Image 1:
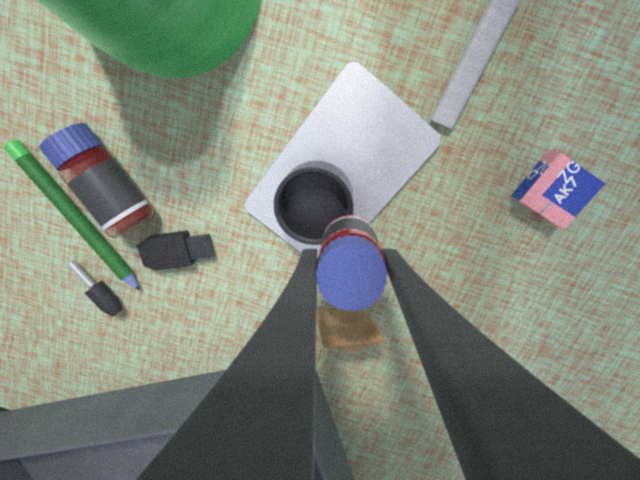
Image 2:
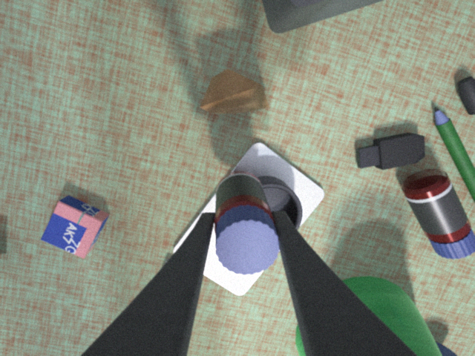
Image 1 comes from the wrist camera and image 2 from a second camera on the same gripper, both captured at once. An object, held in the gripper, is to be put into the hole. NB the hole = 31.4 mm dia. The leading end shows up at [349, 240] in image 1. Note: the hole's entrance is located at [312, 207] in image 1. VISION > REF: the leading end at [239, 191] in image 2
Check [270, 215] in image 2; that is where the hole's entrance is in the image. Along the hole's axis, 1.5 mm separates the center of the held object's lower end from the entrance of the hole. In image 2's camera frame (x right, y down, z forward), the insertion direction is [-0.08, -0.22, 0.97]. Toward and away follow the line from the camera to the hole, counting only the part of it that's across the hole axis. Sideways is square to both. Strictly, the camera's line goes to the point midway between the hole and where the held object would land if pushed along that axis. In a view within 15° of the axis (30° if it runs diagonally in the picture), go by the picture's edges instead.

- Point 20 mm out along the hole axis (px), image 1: [307, 221]
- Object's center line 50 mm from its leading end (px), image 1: [351, 275]
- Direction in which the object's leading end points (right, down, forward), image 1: [0.06, -0.23, 0.97]
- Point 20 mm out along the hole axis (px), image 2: [278, 230]
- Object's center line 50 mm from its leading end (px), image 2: [247, 245]
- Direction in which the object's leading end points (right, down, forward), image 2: [-0.05, -0.35, 0.94]
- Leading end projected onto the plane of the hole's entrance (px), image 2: [239, 190]
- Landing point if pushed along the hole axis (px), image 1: [349, 239]
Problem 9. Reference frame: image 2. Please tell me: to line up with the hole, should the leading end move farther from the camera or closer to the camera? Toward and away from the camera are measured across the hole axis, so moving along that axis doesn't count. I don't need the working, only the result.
Farther
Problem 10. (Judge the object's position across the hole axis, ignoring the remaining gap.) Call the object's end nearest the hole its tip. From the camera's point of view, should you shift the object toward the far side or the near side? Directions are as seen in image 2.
The far side
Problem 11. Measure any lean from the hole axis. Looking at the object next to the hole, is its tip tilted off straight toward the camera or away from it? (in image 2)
Its tip is tilted off toward the camera.
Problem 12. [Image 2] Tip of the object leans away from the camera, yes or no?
No
